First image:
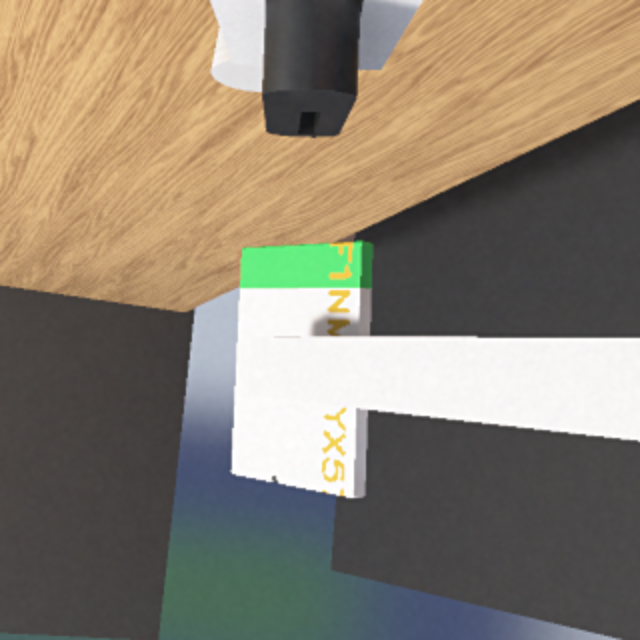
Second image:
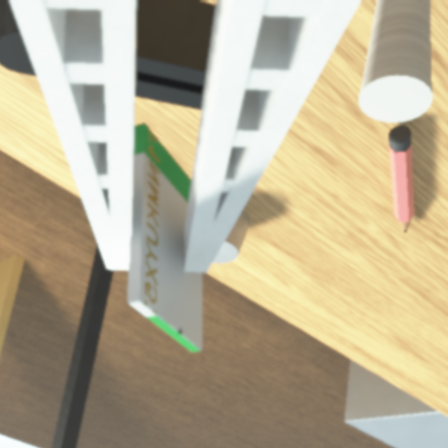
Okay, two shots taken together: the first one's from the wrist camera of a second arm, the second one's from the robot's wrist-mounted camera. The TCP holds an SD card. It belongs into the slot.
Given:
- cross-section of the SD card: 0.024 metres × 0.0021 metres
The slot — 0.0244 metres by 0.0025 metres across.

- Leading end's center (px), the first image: [303, 245]
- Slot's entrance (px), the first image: [308, 123]
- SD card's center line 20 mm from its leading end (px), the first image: [297, 393]
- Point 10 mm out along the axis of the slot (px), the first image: [305, 197]
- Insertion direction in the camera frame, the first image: [0.04, -1.00, 0.05]
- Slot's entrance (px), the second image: [155, 79]
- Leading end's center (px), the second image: [170, 160]
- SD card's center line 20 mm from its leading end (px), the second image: [168, 262]
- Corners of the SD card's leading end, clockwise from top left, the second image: [133, 124], [144, 121], [202, 191], [192, 194]
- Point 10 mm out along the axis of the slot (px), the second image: [158, 127]
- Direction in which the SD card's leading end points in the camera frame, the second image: [0.03, -0.94, 0.33]
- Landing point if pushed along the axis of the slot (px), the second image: [165, 82]
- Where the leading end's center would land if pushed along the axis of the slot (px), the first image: [308, 125]
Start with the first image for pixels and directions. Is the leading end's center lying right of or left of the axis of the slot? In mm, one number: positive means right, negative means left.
0
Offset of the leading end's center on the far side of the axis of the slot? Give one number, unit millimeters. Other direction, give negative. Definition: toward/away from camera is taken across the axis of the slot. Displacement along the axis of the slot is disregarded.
2
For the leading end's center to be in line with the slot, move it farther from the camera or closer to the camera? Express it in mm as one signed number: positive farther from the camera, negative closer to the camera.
-2
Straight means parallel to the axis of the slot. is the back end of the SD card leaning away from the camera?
no
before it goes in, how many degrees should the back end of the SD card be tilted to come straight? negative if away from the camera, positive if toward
-4°
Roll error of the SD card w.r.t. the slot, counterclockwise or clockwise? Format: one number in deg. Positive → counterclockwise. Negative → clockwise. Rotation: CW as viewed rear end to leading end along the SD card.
-41
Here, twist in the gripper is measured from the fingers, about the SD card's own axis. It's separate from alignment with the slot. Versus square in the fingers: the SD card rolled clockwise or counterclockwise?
Counterclockwise
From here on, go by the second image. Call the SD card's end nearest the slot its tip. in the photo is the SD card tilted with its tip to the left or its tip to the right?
right
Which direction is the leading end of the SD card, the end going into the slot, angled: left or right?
right
